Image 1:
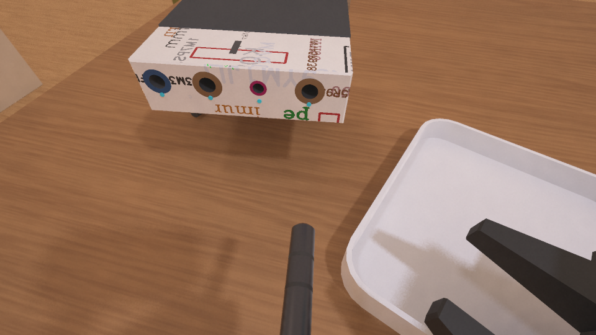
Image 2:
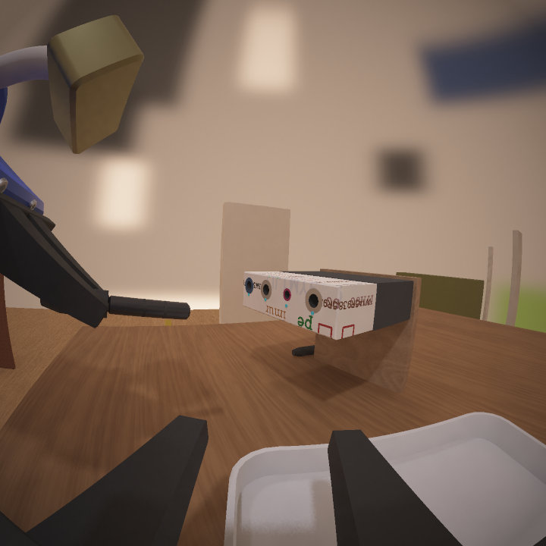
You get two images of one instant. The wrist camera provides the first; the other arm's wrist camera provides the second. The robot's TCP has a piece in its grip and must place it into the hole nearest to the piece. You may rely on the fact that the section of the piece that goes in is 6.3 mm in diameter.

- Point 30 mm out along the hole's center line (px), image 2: [262, 305]

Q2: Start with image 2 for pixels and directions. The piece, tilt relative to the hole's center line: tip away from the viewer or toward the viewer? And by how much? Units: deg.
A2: 1° away
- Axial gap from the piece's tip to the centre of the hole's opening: 64 mm
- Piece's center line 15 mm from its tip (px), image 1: [299, 281]
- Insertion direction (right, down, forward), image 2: [0.82, 0.00, 0.57]
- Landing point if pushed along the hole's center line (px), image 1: [313, 91]
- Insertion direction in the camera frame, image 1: [0.08, -0.76, 0.65]

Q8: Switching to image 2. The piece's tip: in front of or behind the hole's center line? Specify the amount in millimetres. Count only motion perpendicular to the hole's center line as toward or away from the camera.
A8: 2 mm in front

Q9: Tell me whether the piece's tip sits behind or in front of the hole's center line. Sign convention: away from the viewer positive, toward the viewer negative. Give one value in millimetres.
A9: -2
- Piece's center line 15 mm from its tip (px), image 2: [149, 308]
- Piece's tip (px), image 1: [303, 227]
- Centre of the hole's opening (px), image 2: [313, 300]
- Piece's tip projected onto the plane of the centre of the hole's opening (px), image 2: [315, 301]
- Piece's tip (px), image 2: [188, 311]
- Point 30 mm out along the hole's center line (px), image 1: [305, 141]
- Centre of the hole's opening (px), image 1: [309, 91]

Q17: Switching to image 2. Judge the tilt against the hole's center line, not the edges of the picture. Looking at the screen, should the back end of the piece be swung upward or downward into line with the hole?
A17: downward

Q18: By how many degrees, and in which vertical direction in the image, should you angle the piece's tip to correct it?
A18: 7° up

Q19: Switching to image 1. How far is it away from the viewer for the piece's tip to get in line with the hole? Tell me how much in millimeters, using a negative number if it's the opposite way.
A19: 0
